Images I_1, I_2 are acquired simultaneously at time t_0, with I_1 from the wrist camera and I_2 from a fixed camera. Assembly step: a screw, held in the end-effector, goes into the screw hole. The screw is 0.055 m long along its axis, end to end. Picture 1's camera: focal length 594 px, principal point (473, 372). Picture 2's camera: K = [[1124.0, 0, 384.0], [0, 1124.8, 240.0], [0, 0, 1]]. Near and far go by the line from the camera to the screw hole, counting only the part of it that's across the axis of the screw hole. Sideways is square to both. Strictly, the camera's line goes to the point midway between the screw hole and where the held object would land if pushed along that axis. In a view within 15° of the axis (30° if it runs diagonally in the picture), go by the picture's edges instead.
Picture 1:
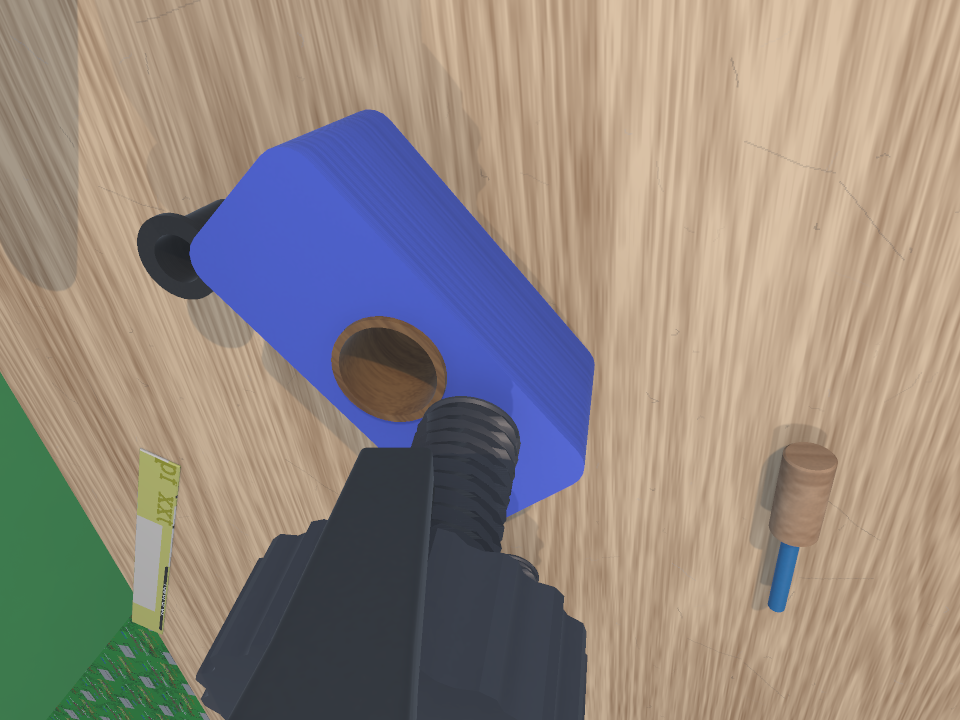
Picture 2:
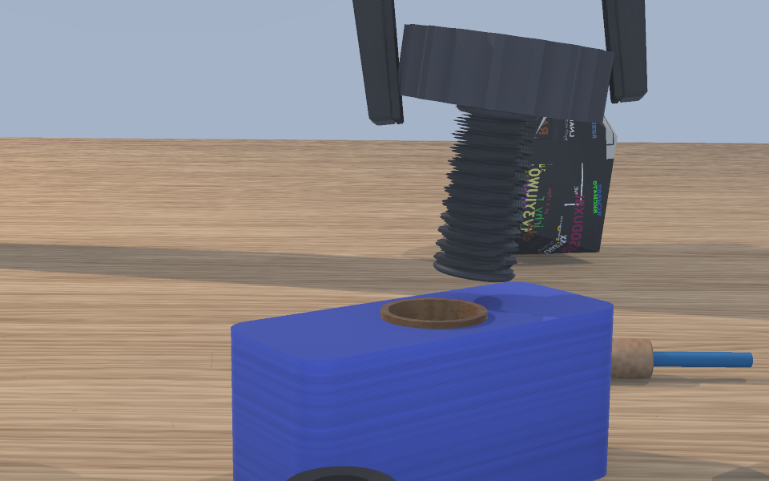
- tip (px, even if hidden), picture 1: (470, 431)
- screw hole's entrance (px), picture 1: (387, 373)
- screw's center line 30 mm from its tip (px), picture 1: (432, 568)
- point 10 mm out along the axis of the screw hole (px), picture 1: (368, 401)
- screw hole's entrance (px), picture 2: (433, 309)
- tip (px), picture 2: (473, 273)
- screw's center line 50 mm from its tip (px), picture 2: (505, 59)
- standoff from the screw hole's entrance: 4.9 mm
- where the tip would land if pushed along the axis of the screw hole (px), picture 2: (472, 293)
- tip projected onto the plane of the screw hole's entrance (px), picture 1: (476, 417)
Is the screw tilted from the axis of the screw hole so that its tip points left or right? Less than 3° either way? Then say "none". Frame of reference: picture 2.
left
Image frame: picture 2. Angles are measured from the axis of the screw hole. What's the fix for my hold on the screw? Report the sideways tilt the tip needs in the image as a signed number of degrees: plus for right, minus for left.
7°
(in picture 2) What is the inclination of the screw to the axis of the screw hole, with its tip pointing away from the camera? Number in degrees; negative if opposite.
-1
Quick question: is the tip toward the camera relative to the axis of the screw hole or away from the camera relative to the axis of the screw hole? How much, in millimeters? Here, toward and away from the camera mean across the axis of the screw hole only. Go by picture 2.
away, 17.5 mm
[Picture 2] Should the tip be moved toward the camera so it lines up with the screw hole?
yes
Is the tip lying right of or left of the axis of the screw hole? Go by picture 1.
right
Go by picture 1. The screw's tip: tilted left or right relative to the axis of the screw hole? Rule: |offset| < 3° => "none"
left
